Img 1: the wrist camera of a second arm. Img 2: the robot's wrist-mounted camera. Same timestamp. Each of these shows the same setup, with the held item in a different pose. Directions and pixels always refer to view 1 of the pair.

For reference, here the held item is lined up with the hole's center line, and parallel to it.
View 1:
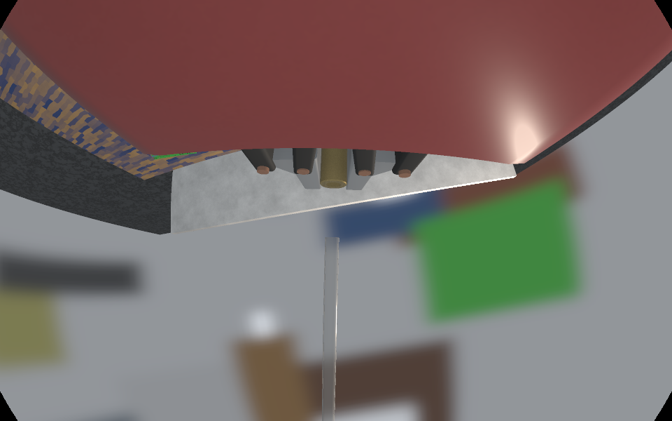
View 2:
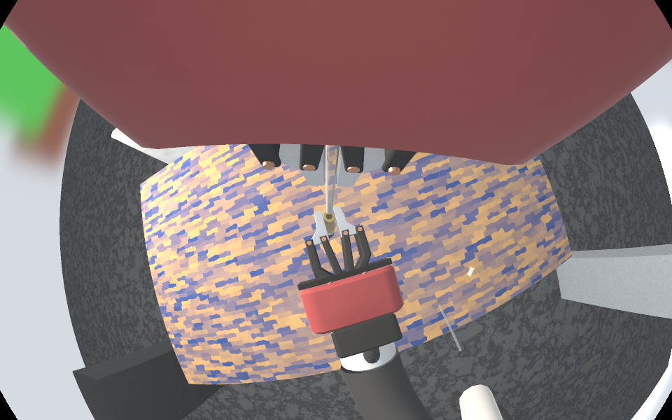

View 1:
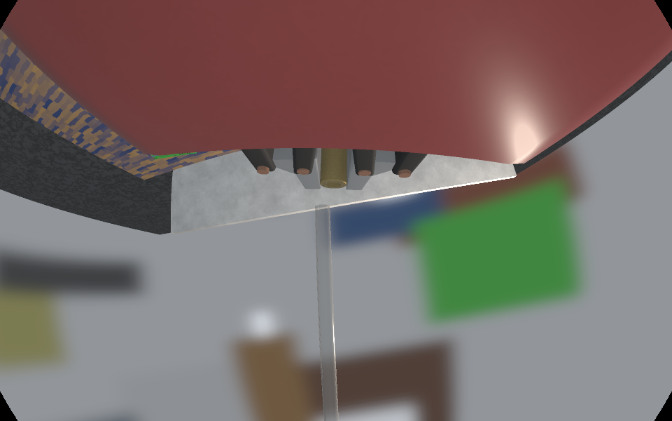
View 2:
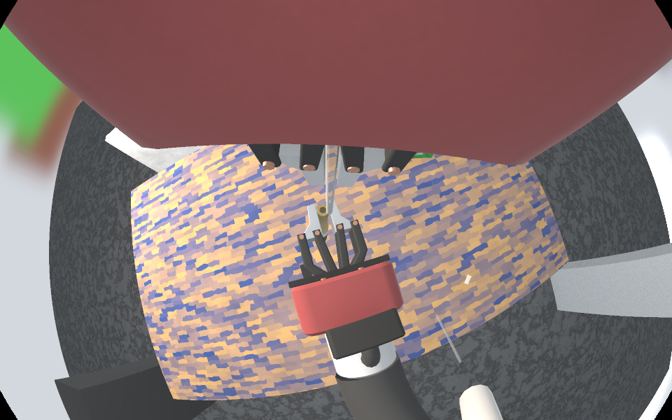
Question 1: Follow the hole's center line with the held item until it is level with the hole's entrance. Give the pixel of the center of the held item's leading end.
x=323, y=179
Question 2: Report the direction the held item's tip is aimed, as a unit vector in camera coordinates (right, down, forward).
[-0.04, -0.96, 0.28]
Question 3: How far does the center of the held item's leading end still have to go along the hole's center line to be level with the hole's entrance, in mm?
11.4 mm

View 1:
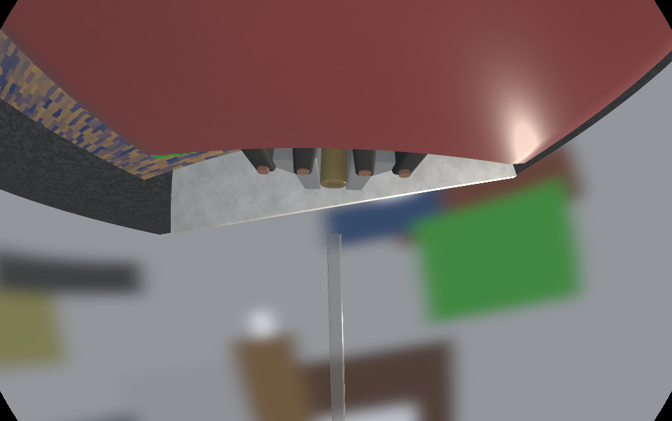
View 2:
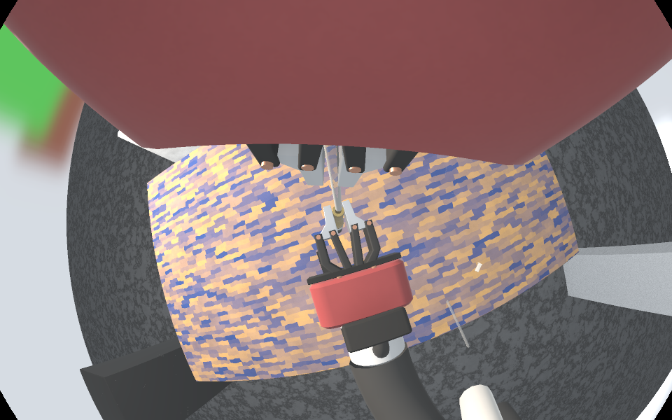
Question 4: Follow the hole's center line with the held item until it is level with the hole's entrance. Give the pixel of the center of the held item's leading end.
x=335, y=183
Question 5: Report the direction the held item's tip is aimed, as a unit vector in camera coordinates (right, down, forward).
[-0.02, -0.98, 0.21]
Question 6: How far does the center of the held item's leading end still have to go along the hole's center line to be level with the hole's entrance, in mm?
22.3 mm

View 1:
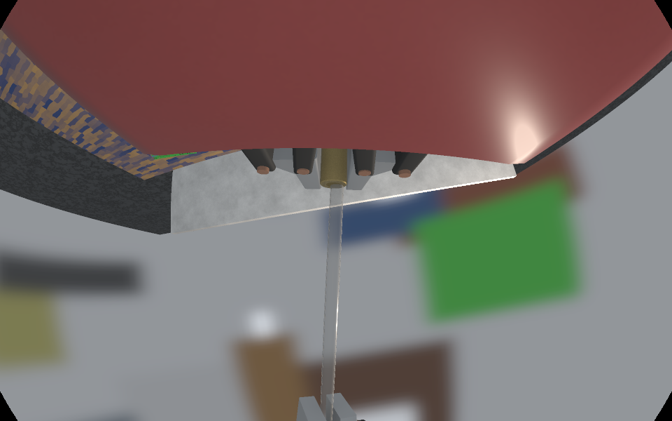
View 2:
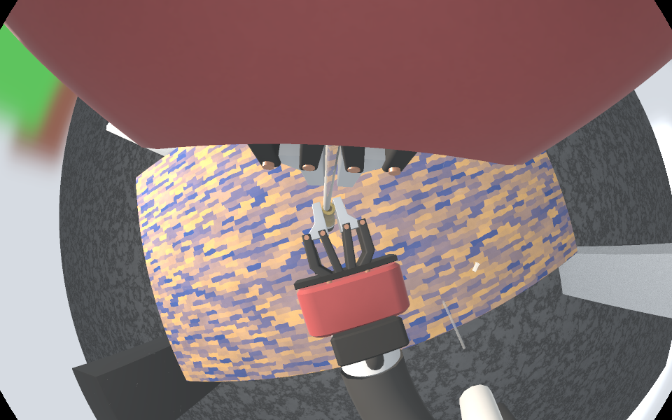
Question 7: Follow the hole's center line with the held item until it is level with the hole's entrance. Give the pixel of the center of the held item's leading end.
x=337, y=185
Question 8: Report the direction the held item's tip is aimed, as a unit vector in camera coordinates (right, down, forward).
[0.05, -0.98, 0.21]
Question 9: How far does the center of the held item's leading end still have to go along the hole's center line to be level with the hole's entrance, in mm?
0.2 mm

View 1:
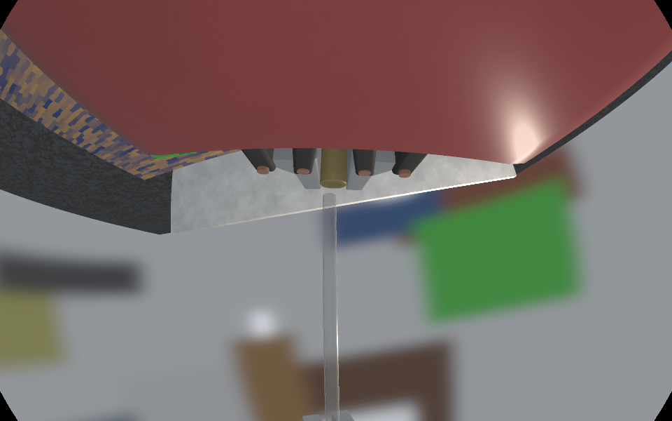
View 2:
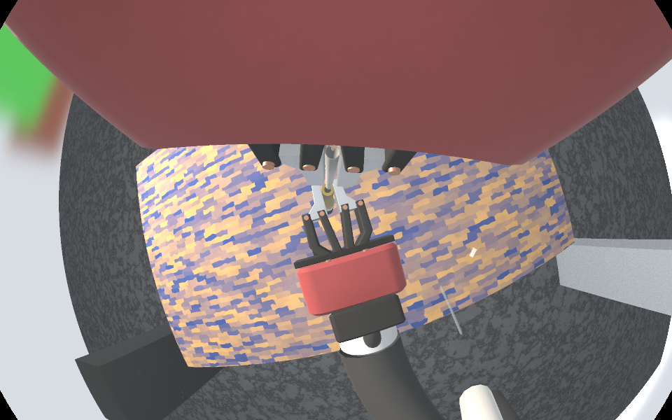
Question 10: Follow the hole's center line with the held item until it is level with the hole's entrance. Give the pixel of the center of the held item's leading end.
x=329, y=185
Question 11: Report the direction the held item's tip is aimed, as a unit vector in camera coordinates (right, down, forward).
[-0.01, -0.94, 0.33]
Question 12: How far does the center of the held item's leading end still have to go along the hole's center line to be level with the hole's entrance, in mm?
4.5 mm

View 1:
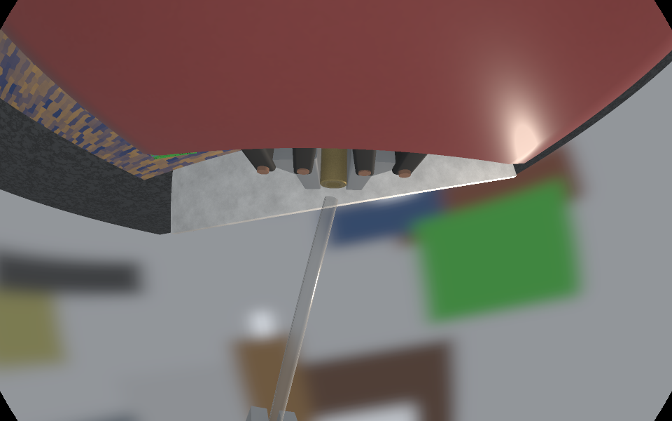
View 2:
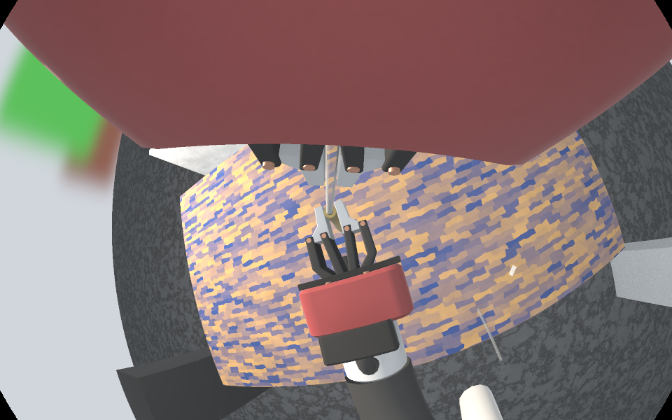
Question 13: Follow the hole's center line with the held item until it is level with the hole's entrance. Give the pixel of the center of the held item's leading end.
x=331, y=183
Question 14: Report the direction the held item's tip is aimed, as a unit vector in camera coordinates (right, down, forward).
[0.23, -0.93, 0.29]
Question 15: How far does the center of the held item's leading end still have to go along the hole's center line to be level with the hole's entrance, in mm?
6.9 mm
